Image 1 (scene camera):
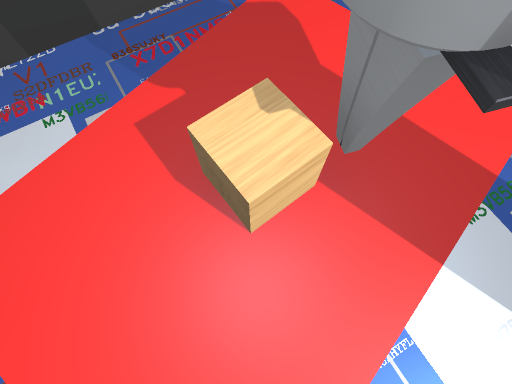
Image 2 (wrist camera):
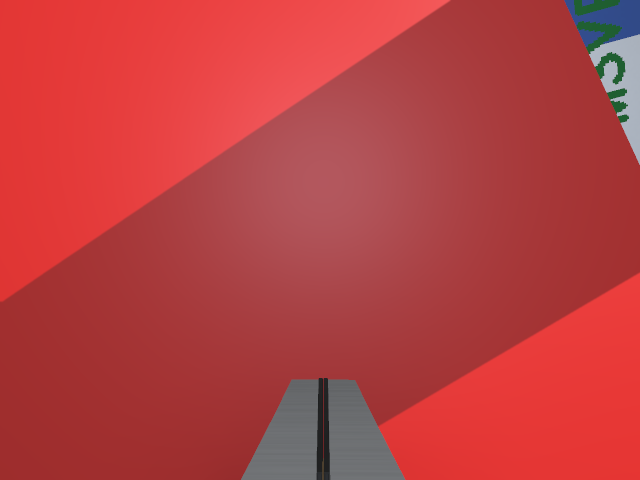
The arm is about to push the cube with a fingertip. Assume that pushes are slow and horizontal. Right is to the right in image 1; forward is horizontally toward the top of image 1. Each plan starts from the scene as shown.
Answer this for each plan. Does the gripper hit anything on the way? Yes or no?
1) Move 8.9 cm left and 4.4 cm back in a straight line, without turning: Yes
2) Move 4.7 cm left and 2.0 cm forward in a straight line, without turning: Yes
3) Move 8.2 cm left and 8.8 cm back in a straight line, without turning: Yes
